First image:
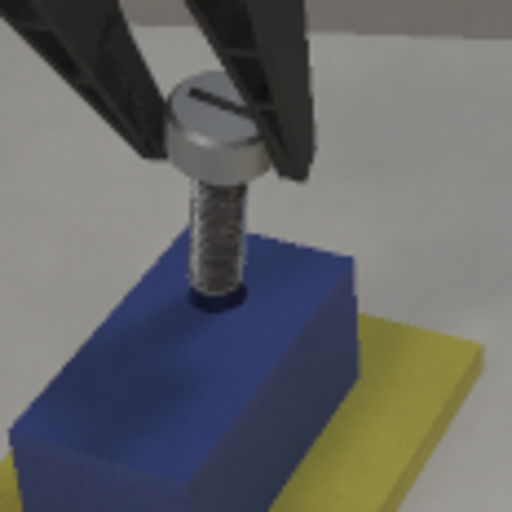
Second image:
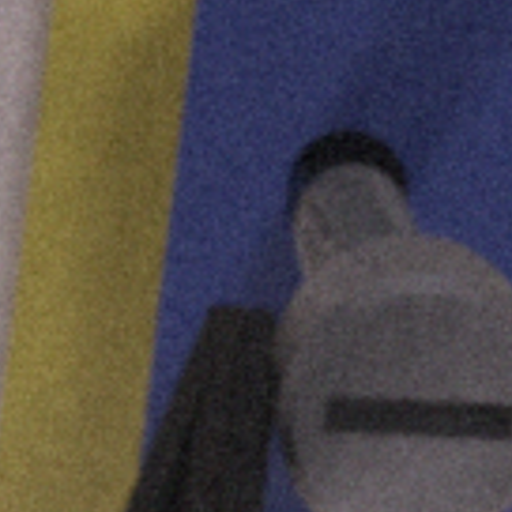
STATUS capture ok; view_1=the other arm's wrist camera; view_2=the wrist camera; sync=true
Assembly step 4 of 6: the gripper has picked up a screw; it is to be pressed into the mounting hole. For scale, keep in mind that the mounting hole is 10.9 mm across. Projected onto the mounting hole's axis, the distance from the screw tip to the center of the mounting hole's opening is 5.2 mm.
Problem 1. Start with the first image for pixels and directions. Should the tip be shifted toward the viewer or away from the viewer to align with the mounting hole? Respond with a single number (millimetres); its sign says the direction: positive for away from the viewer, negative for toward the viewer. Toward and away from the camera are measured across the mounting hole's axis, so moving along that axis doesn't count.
1

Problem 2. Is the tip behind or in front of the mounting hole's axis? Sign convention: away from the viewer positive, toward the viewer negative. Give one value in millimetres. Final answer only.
-1

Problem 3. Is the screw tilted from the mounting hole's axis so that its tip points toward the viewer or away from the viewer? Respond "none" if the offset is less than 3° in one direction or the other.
away

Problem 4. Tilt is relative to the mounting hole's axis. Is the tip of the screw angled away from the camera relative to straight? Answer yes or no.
yes

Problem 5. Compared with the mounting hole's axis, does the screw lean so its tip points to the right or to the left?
left

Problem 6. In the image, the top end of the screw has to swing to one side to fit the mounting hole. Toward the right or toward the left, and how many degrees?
Toward the left, 6°
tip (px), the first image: (215, 276)
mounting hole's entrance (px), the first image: (217, 294)
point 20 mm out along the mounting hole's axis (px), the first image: (207, 203)
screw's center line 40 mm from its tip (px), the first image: (224, 109)
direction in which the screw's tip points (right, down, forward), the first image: [-0.07, 0.69, 0.72]
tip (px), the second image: (349, 218)
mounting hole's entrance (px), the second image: (347, 191)
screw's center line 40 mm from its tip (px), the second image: (418, 411)
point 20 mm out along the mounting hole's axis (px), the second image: (330, 238)
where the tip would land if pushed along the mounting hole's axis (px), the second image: (353, 206)
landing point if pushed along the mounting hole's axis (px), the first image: (217, 299)

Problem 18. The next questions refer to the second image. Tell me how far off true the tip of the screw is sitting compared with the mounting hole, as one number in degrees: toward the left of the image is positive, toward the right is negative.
10°

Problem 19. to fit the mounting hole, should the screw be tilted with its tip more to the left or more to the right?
right
